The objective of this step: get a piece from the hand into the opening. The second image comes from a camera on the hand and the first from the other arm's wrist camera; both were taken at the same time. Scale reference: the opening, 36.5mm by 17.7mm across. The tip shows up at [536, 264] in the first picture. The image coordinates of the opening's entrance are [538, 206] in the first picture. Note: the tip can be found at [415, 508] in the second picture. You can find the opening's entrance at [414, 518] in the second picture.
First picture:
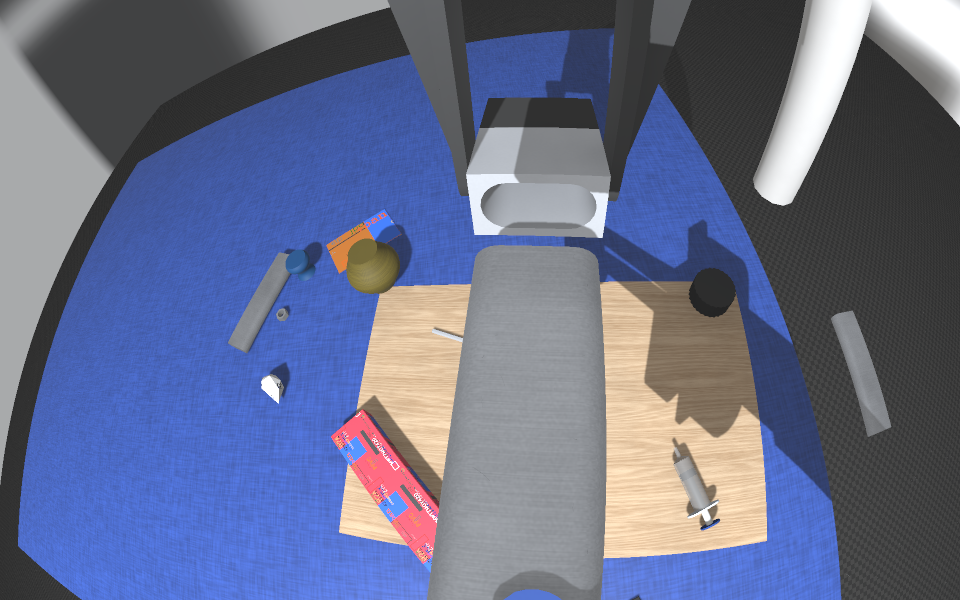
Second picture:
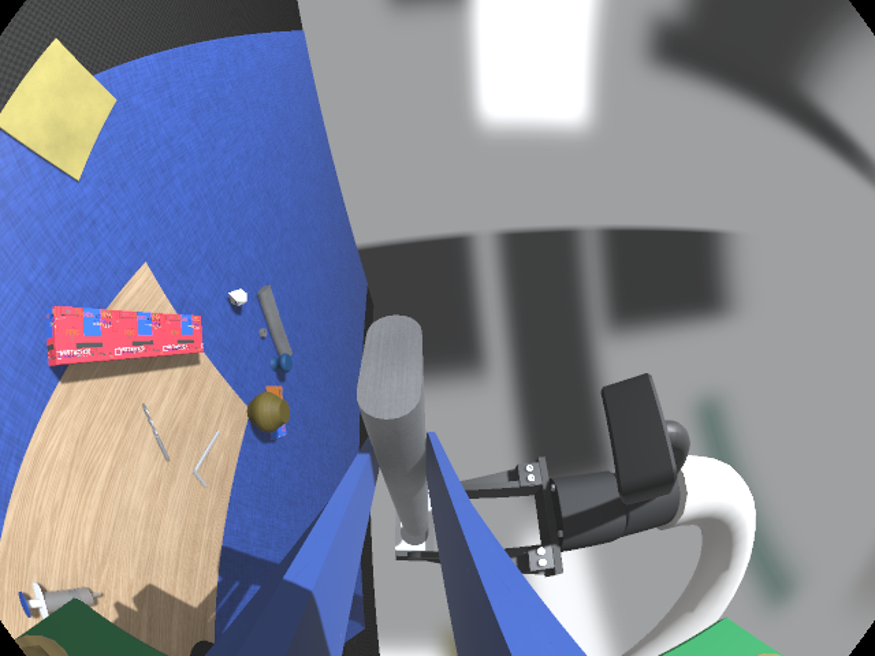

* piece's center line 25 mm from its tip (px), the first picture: [533, 346]
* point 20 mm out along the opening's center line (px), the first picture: [537, 249]
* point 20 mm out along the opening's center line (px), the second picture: [416, 511]
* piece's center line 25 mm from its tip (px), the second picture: [413, 496]
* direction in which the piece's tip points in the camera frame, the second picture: [-0.01, 0.73, 0.68]
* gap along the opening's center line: 25 mm
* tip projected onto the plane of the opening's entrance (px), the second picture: [414, 518]
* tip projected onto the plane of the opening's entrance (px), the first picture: [538, 207]
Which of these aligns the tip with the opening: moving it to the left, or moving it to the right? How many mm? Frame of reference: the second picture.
0 mm
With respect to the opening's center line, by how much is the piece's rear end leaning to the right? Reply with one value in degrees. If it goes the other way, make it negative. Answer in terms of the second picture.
-5
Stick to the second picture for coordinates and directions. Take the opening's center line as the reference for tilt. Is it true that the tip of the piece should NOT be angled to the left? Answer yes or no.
no
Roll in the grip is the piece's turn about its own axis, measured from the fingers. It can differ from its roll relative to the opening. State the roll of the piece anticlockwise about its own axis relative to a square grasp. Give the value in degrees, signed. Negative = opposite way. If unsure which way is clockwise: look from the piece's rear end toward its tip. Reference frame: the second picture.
0
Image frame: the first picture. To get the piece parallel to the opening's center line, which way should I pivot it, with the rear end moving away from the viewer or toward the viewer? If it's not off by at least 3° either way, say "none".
toward
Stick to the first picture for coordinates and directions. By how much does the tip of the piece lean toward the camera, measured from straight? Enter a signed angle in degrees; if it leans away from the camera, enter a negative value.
5°
